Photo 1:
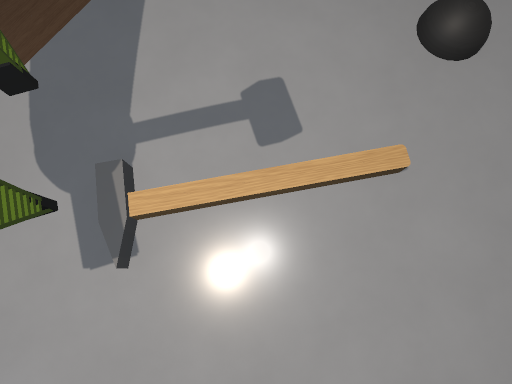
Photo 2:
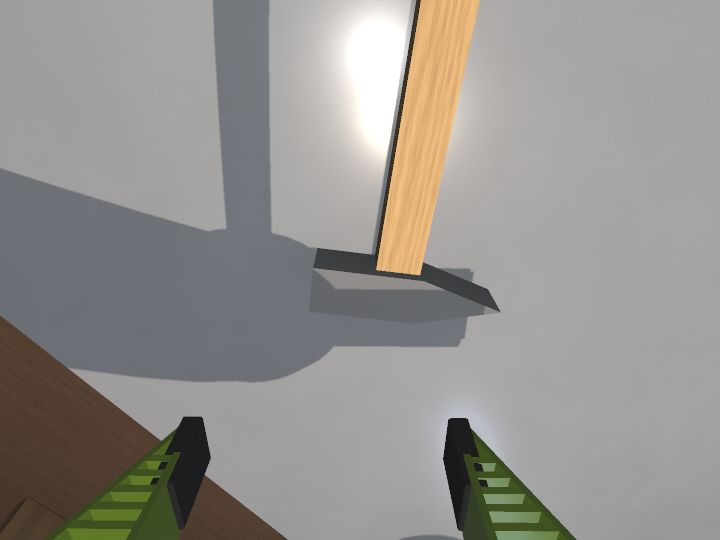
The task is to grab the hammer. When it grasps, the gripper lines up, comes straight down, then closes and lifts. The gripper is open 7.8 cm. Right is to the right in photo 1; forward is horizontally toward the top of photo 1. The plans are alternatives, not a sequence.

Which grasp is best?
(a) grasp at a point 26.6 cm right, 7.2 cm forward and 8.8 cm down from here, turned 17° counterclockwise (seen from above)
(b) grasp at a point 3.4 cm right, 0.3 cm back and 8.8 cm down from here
(b)

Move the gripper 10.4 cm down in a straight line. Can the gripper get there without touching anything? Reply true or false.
false

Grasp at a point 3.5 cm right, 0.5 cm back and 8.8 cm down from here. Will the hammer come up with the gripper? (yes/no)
yes

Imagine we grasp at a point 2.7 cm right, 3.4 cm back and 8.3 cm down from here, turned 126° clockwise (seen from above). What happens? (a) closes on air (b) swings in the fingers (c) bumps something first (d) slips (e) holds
e

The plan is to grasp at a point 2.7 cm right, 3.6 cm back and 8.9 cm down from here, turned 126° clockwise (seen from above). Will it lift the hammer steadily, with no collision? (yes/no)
yes

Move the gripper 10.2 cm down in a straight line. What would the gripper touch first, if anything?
The hammer

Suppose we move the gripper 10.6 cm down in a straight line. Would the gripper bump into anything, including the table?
Yes.
